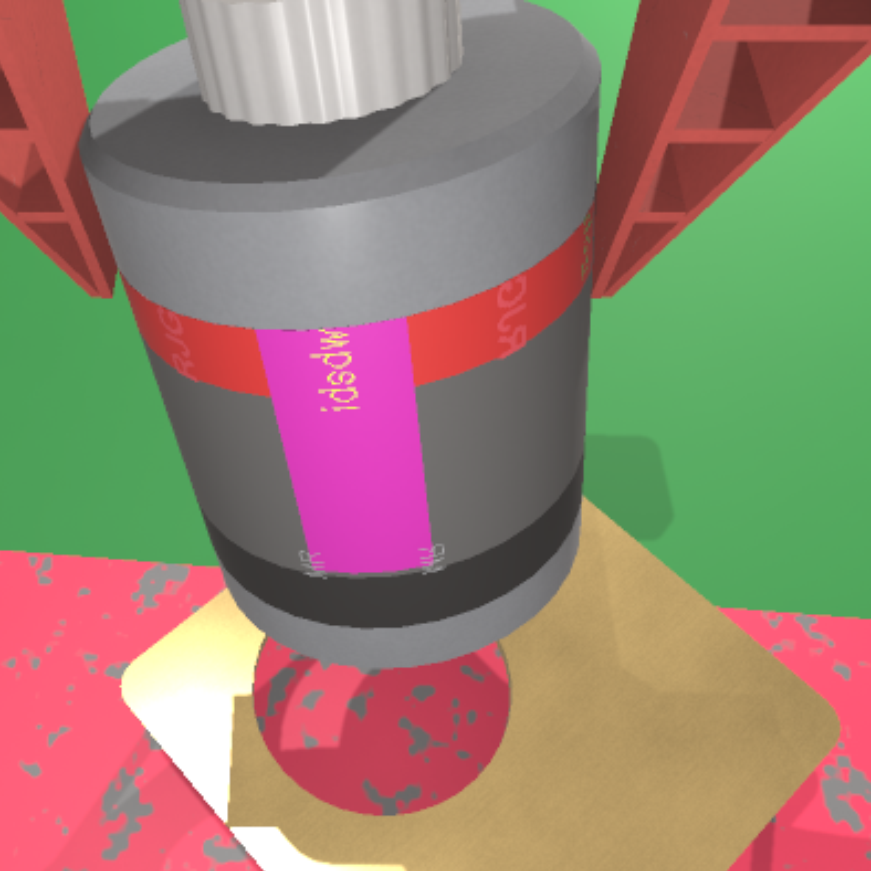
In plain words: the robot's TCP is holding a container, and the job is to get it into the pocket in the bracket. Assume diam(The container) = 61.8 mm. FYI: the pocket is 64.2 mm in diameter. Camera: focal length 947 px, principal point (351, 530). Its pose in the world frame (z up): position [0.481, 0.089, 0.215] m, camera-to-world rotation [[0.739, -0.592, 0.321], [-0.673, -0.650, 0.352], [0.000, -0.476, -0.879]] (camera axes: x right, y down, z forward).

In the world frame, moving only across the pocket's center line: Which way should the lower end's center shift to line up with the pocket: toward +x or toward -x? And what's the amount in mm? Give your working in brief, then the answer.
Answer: Move to the right ≈ -0.5 mm, along [0.67, -0.74, 0.00]
Move further from the camera ≈ -0.1 mm, along [0.74, 0.67, 0.00]
x: -0.5 × 0.67 + -0.1 × 0.74 = -0.4 mm
Final answer: 0.4 mm -x
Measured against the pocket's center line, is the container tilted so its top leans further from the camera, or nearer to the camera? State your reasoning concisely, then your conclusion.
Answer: Lower end at (397, 532)
50 mm back along its center line: (360, 275)
If it were straight, that would be at (414, 346)
The difference has a component of 80.2 px further from the camera
At about 5.8 px/mm, that's 80.2 / 5.8 = 13.8 mm
Its top leans asin(13.8 / 50) = 16° that way, so its lower end points nearer to the camera
Final answer: Further
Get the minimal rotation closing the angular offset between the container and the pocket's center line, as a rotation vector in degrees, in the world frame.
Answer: [18, -6, 0]
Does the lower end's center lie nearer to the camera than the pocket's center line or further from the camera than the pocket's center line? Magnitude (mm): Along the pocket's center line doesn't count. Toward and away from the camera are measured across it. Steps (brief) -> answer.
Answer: Lower end at (397, 532), pocket at (381, 683)
Gap along the axis ≈ 78.8 mm
Pushed straight in, it lands at (384, 683)
Its miss has a component of 0.2 px further from the camera
Scale that way ≈ 3.86 px/mm
Offset = 0.2 / 3.86 = 0.1 mm
Final answer: 0.1 mm further
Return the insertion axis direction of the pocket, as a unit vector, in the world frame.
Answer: [0.00, 0.00, -1.00]
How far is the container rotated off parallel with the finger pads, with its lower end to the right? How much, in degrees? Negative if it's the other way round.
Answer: 8
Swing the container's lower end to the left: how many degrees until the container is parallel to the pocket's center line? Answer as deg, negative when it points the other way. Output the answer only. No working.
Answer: 9
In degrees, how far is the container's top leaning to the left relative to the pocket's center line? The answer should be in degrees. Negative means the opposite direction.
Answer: 9
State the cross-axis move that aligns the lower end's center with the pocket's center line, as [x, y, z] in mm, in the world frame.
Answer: [-0.4, 0.4, 0.0]
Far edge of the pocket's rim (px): (392, 567)
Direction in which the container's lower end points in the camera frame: [0.14, 0.71, 0.69]
